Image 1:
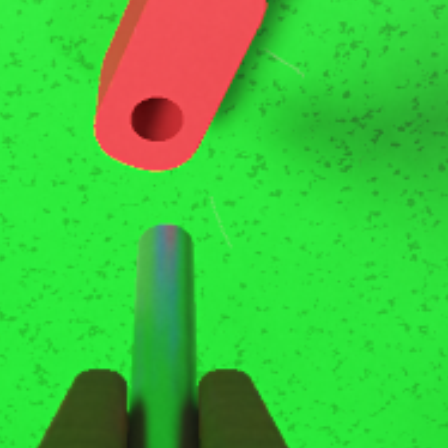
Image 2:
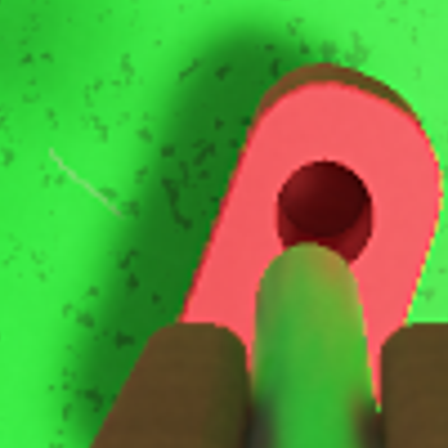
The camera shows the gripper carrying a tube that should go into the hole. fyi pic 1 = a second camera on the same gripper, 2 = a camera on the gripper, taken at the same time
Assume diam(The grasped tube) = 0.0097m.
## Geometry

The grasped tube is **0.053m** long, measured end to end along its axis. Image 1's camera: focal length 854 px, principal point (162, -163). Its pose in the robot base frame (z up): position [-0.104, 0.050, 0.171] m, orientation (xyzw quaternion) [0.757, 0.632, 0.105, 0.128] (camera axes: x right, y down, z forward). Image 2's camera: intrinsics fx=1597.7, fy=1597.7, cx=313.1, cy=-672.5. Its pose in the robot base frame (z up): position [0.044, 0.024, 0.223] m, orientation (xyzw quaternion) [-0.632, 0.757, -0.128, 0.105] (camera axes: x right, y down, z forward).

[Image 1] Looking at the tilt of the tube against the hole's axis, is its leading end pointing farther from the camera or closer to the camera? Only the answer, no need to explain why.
Farther
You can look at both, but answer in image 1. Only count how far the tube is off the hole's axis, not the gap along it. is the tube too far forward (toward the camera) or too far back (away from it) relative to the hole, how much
too far forward, 0.9 mm
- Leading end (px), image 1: (165, 246)
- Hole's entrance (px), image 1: (157, 119)
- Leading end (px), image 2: (307, 303)
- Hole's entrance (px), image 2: (324, 215)
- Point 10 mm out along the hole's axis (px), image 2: (325, 234)
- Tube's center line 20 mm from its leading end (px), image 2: (310, 374)
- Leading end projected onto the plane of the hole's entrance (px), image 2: (307, 225)
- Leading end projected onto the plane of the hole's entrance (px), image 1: (166, 116)
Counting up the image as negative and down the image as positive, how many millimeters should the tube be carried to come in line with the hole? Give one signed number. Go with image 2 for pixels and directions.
-0.9 mm
